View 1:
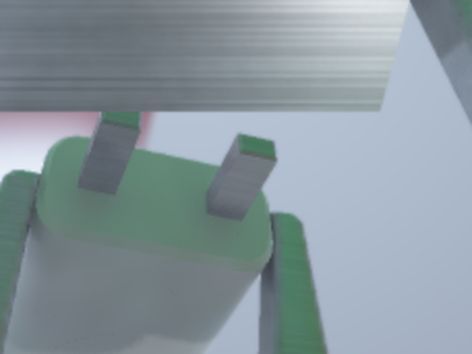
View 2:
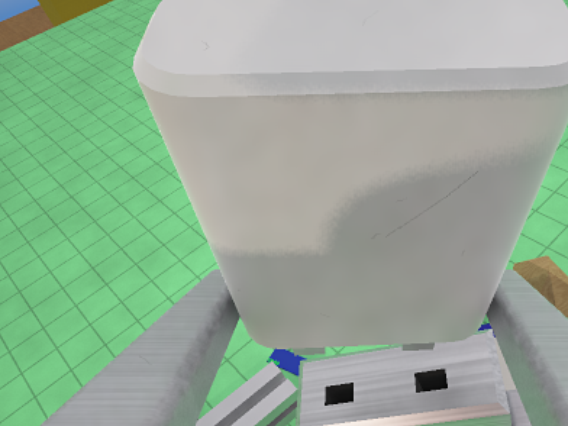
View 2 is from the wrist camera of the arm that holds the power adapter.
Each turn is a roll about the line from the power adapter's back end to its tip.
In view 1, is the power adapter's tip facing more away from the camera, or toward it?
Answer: toward
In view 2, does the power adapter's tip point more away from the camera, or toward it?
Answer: away
